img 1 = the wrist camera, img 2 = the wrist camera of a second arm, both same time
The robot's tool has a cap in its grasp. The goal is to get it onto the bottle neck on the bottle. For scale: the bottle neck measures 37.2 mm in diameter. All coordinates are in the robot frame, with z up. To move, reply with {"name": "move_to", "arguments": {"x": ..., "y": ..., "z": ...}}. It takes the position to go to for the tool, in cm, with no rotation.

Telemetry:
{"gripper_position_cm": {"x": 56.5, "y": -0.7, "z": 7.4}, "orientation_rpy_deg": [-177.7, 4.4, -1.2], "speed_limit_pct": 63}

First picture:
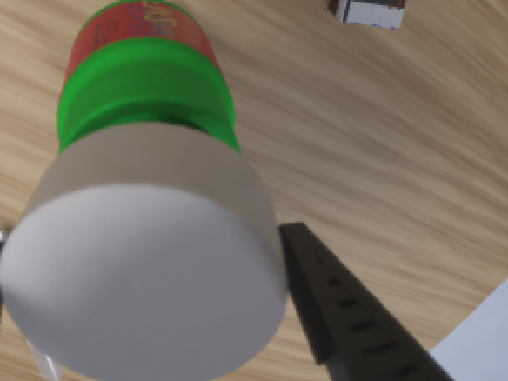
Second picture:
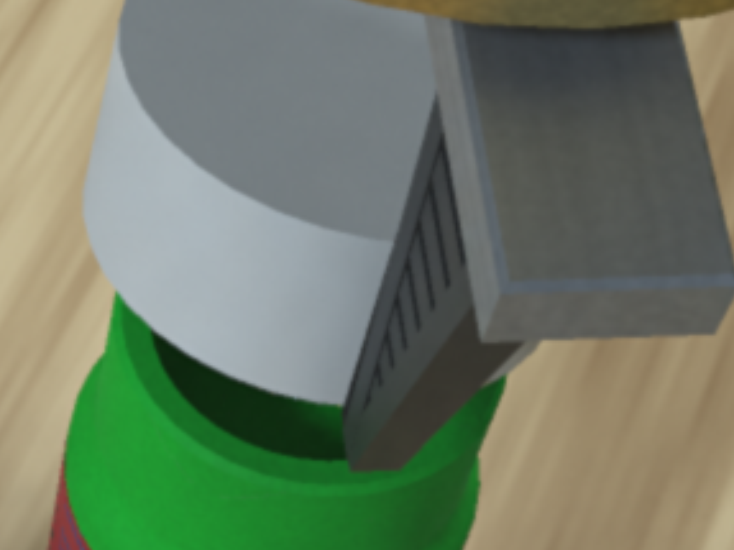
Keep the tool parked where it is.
{"name": "move_to", "arguments": {"x": 56.5, "y": -0.7, "z": 7.4}}

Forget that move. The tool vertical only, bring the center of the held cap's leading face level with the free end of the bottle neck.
{"name": "move_to", "arguments": {"x": 56.5, "y": -0.7, "z": 6.1}}
